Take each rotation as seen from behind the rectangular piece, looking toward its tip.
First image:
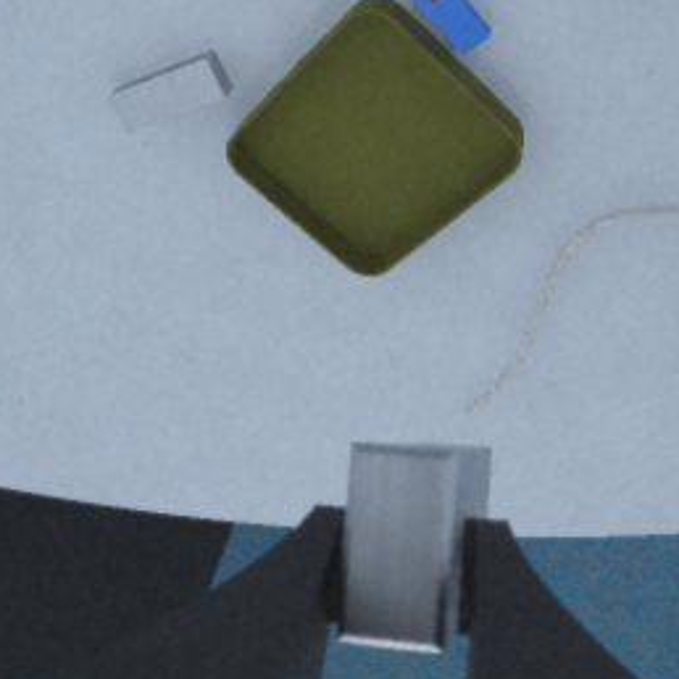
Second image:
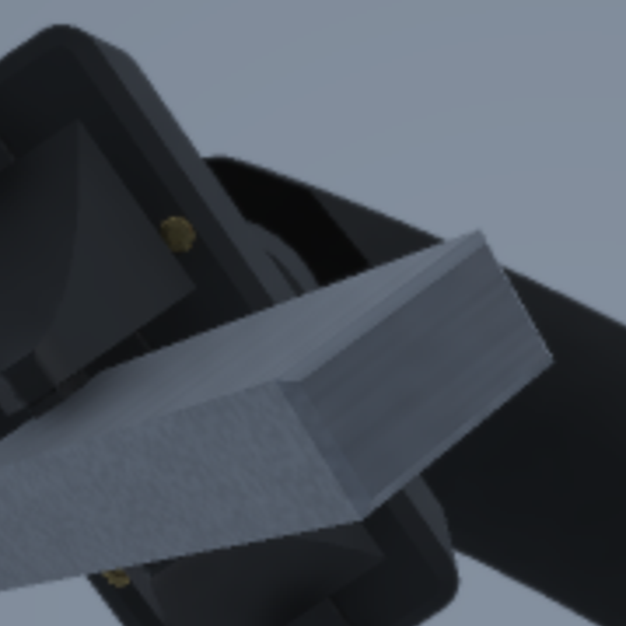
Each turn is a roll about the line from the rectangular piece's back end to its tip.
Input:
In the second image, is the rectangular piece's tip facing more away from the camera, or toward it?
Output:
toward
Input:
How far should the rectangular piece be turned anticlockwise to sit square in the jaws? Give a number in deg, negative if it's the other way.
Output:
-0.3
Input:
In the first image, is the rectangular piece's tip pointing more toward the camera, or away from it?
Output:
away
